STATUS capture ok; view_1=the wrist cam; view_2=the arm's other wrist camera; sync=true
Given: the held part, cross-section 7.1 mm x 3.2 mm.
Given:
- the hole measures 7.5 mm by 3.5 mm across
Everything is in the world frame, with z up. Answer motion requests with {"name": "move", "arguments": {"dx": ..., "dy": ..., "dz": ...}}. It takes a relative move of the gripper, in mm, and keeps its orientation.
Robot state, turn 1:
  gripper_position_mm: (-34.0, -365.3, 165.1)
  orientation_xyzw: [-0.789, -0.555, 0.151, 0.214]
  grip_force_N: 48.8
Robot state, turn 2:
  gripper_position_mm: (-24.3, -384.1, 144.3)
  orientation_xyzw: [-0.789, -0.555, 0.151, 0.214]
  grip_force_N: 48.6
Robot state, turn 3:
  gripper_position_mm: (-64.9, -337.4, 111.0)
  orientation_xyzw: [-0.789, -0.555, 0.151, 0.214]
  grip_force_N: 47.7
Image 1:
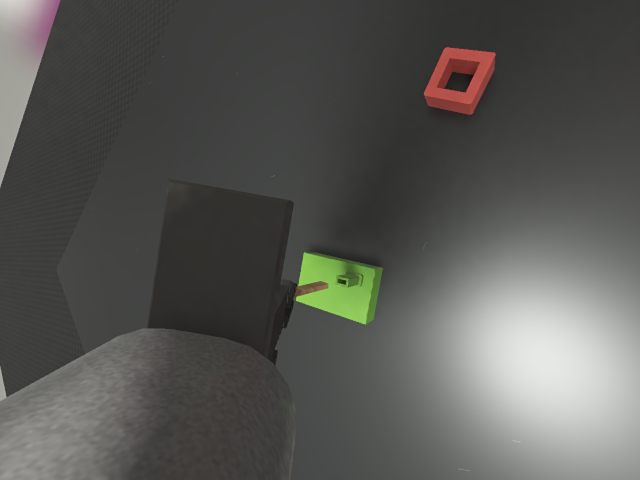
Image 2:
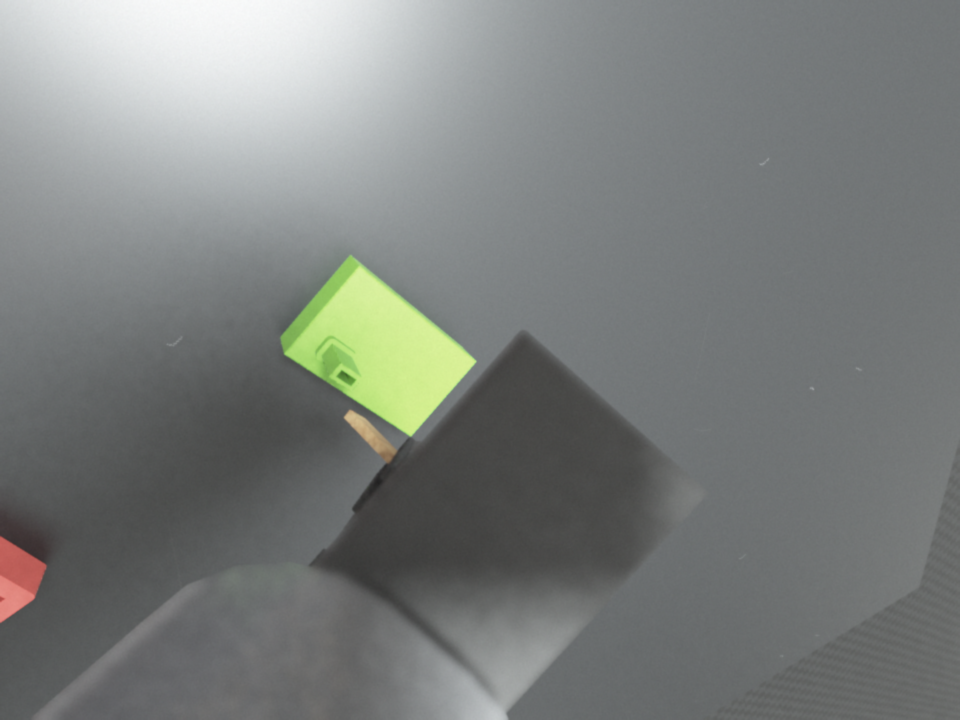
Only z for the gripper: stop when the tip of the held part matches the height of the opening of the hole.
{"name": "move", "arguments": {"dx": 0.0, "dy": 0.0, "dz": -32.9}}
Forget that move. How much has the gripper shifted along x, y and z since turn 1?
(-30.9, 27.9, -54.1)
